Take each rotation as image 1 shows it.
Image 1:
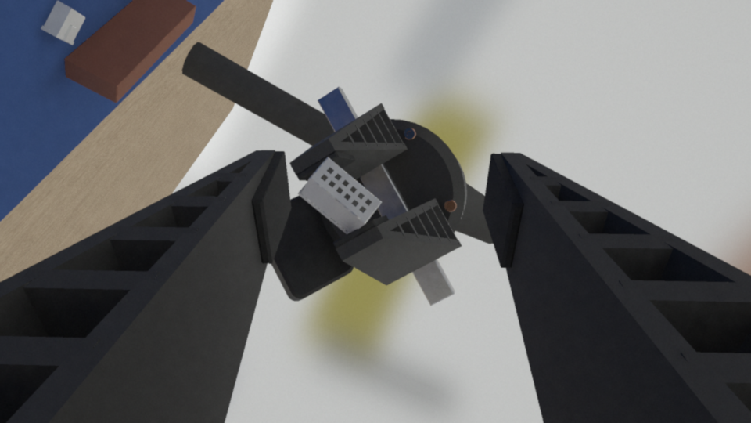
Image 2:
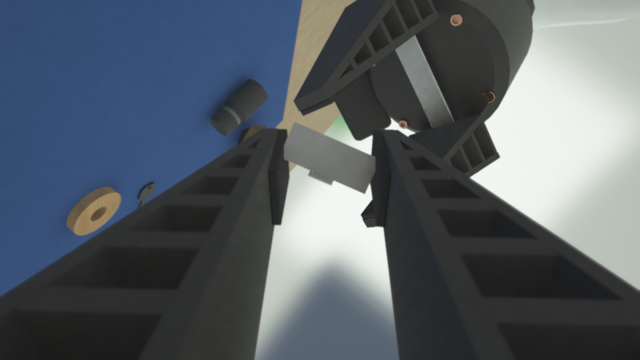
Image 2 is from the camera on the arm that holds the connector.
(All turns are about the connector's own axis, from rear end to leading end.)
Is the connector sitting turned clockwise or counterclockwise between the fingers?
counterclockwise

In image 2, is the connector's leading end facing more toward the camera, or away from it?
away

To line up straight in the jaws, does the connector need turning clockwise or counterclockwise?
clockwise
